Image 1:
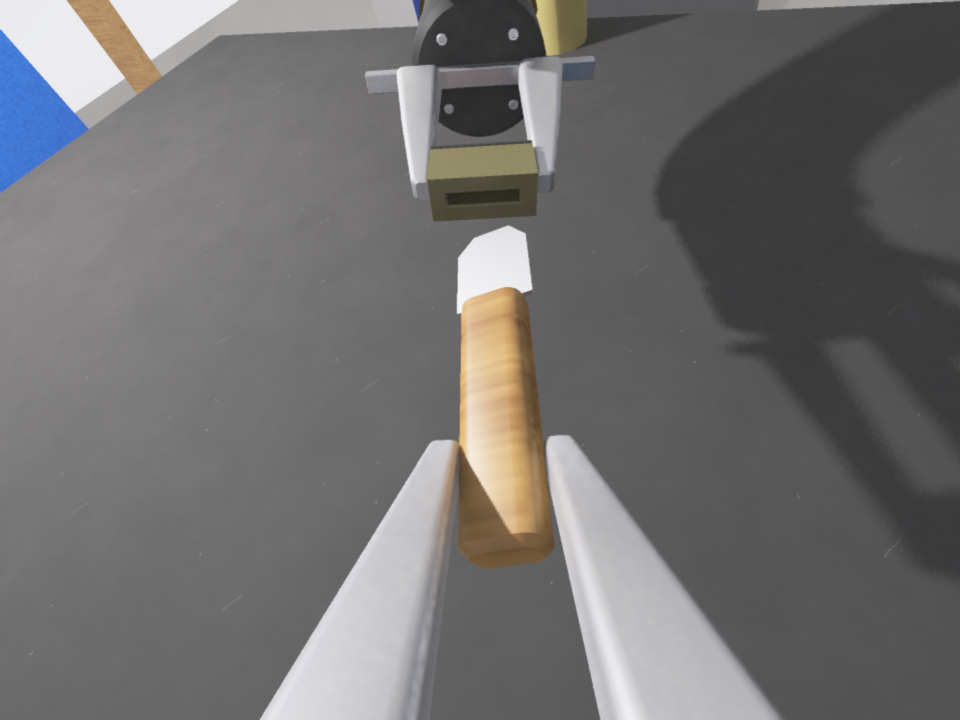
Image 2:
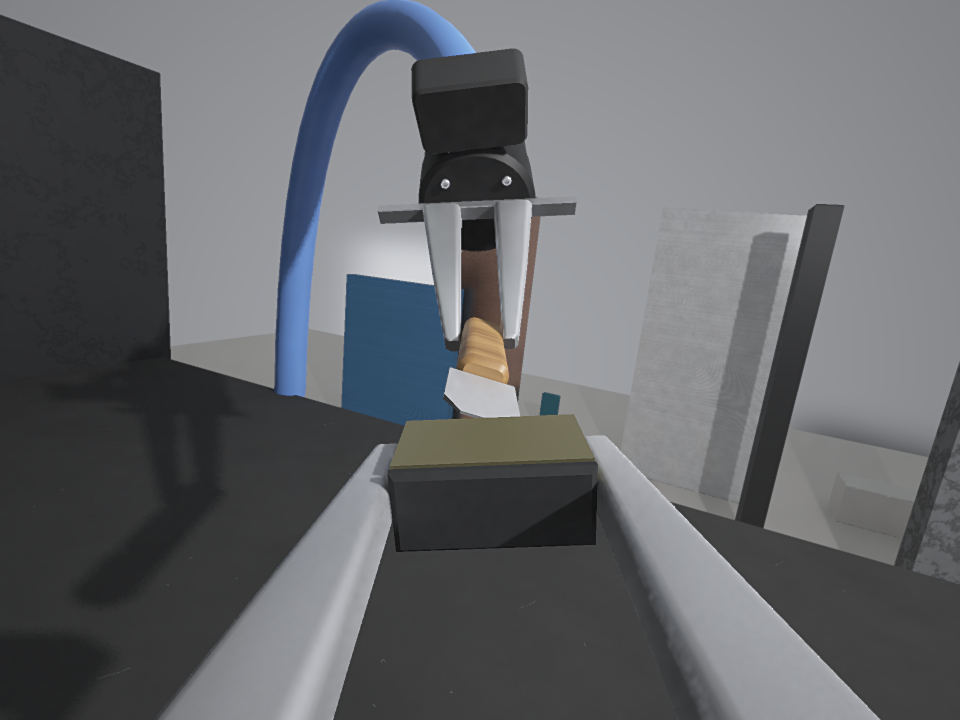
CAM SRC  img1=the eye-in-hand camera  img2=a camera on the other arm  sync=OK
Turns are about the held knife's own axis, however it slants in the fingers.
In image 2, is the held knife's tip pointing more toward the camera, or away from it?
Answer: toward
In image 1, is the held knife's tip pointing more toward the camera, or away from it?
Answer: away
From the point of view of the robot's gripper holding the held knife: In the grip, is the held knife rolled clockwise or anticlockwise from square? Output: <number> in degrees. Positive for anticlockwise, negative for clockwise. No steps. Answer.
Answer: +20
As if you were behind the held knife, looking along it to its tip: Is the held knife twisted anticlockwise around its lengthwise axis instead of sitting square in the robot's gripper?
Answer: yes
